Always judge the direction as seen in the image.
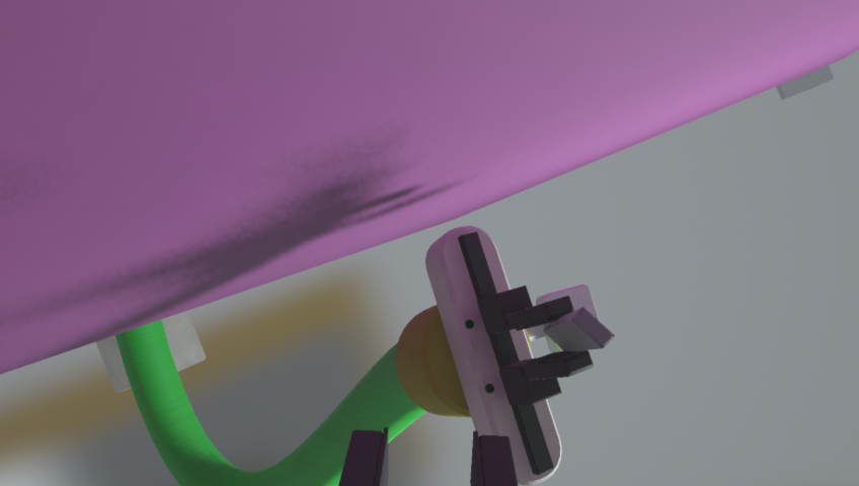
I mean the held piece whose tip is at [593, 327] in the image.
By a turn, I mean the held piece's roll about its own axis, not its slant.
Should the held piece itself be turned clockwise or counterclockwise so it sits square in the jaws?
Clockwise
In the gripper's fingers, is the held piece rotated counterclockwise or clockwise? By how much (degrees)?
Counterclockwise, 28°
